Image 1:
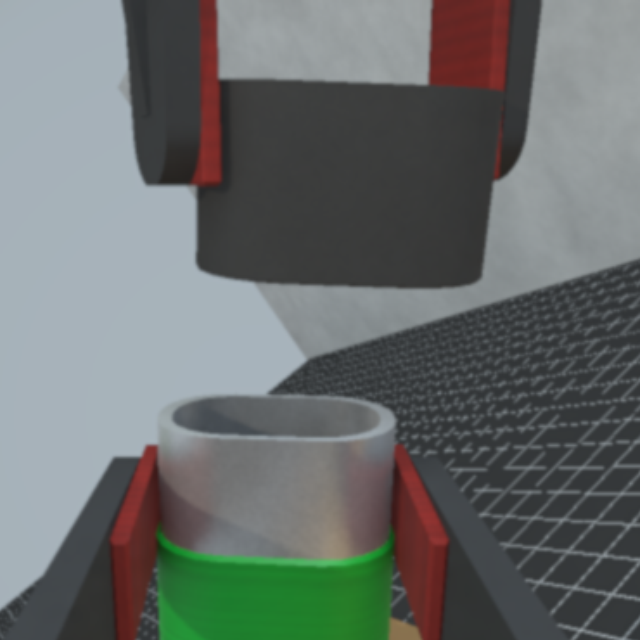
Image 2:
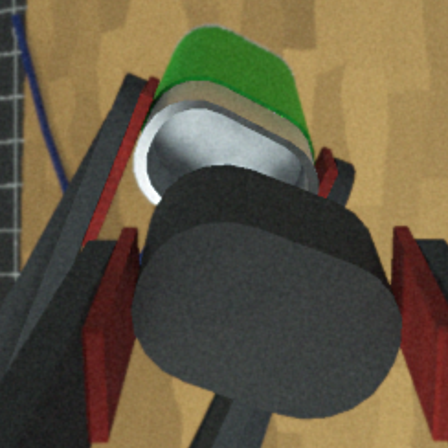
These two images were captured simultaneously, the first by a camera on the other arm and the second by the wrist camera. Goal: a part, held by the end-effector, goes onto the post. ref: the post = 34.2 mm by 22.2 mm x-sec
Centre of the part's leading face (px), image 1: (336, 269)
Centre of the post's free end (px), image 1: (275, 415)
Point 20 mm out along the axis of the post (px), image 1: (276, 276)
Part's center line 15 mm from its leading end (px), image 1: (344, 152)
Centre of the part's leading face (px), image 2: (262, 253)
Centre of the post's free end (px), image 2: (227, 176)
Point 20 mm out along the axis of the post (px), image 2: (224, 214)
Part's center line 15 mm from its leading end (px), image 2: (265, 298)
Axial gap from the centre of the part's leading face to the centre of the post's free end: 21.4 mm
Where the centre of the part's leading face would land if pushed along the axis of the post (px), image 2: (259, 208)
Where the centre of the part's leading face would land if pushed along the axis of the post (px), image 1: (332, 422)
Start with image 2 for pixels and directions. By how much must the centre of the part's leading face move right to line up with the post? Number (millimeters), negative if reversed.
-6.0
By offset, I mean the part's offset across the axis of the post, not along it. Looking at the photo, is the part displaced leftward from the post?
No
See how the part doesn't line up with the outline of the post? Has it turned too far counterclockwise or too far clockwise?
counterclockwise
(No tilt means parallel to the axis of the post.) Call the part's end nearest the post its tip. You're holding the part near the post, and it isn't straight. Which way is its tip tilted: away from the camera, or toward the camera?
toward
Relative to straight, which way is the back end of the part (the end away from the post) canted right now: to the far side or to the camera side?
Far side
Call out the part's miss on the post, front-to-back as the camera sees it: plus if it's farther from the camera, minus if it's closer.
+6.3 mm
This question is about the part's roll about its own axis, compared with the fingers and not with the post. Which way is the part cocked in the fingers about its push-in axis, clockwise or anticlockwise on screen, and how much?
clockwise, 23°
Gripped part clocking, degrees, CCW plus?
-23°
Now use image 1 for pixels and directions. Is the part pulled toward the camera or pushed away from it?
pulled
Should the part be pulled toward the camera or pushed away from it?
pushed
